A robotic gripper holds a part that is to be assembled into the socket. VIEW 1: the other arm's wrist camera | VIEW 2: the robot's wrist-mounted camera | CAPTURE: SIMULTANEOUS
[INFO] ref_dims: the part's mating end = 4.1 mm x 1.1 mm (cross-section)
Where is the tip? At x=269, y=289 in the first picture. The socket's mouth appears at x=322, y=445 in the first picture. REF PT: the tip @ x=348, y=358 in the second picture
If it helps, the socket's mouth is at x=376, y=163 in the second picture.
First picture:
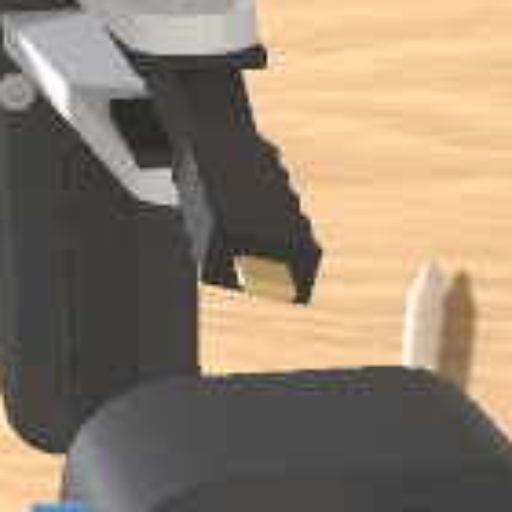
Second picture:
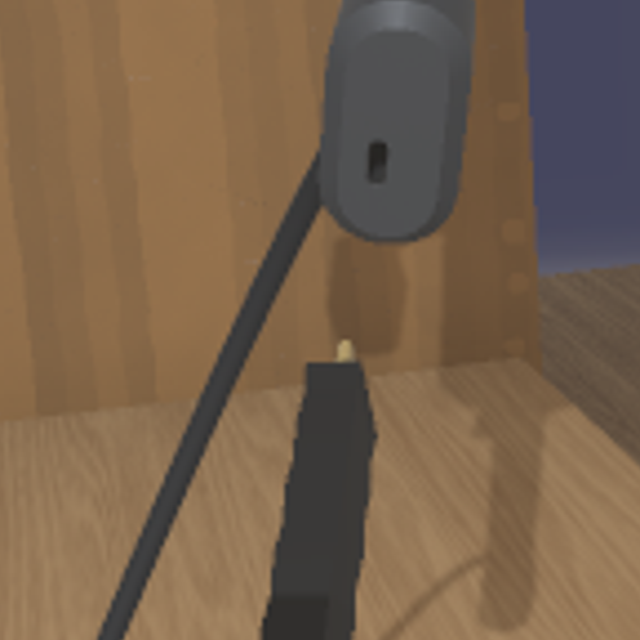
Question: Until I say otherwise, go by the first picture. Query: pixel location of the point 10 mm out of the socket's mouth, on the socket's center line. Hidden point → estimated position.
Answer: x=279, y=382

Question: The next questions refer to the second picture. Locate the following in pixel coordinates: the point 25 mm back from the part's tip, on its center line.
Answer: x=315, y=589

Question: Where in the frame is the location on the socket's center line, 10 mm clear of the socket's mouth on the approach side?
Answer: x=368, y=213

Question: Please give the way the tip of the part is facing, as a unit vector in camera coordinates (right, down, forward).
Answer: [0.07, -0.61, 0.79]

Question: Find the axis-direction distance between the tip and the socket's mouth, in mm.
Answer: 28 mm

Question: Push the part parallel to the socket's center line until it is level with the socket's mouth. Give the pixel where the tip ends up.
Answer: x=375, y=199

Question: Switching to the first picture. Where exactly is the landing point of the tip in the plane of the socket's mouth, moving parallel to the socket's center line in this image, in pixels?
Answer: x=384, y=443

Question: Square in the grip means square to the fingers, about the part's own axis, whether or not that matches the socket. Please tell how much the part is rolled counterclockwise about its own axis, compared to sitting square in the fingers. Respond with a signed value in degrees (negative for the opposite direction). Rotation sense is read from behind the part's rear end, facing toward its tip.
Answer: 15

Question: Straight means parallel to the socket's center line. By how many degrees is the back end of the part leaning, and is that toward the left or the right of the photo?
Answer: 8°, toward the right.

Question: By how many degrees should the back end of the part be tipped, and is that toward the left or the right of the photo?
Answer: 8°, toward the left.

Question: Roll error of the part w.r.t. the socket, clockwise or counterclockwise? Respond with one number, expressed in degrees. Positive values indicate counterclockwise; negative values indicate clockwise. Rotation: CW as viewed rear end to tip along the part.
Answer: 12
